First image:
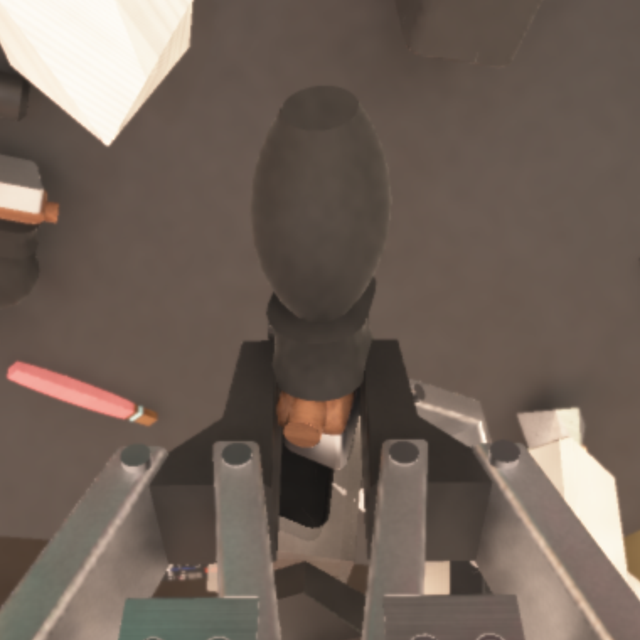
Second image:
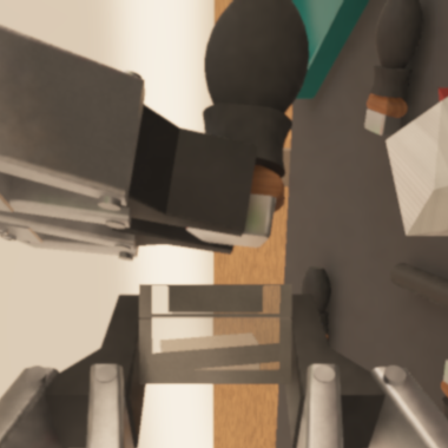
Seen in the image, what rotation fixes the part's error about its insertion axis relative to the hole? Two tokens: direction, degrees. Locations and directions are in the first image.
anticlockwise 8

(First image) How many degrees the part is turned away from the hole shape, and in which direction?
8° clockwise

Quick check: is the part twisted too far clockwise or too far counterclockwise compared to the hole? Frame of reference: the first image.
clockwise

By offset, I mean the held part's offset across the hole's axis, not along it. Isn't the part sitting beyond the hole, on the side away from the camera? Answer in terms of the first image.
Yes

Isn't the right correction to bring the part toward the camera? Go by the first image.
Yes

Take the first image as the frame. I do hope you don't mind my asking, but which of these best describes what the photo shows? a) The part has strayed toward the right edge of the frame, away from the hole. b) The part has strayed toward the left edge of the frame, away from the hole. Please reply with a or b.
a

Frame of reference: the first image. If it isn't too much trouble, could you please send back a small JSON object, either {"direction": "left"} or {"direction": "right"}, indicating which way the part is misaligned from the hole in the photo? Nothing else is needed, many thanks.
{"direction": "right"}

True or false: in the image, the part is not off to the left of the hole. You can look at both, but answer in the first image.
True

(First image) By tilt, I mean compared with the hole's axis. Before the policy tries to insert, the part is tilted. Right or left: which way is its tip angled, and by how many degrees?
Right, 10 degrees

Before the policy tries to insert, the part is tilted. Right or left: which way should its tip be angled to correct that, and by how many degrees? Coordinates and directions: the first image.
Left, 10 degrees

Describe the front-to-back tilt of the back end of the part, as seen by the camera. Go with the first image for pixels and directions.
Leaning away from the camera

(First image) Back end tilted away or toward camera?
away

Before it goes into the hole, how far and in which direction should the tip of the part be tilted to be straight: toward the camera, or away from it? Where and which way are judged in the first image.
8° away from the camera
